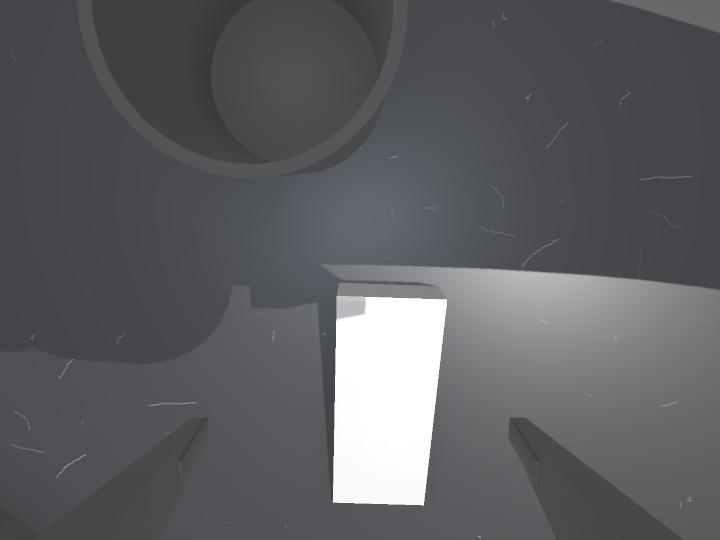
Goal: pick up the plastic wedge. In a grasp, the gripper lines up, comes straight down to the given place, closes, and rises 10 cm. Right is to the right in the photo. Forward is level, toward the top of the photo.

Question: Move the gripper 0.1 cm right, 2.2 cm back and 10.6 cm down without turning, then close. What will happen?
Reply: It's held firmly, and lifts cleanly.

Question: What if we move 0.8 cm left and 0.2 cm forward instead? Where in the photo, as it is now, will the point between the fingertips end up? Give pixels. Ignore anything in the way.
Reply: (327, 421)

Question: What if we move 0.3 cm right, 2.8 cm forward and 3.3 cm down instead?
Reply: (367, 289)

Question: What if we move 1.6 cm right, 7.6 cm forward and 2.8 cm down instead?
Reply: (416, 129)
